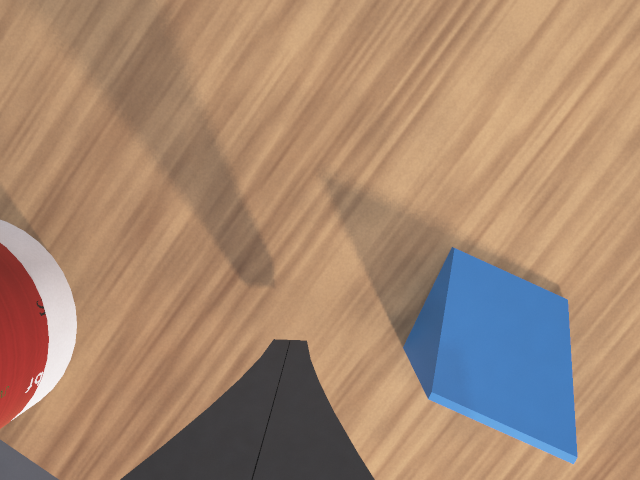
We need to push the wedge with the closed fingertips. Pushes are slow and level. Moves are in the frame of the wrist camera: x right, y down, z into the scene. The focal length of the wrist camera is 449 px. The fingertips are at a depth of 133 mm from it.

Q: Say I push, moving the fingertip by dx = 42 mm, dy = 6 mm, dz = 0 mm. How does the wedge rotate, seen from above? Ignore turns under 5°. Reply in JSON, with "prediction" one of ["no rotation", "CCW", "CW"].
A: {"prediction": "CCW"}

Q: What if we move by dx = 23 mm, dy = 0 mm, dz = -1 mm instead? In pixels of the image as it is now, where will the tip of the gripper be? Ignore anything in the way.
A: (369, 349)

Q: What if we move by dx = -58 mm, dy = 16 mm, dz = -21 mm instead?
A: (53, 431)
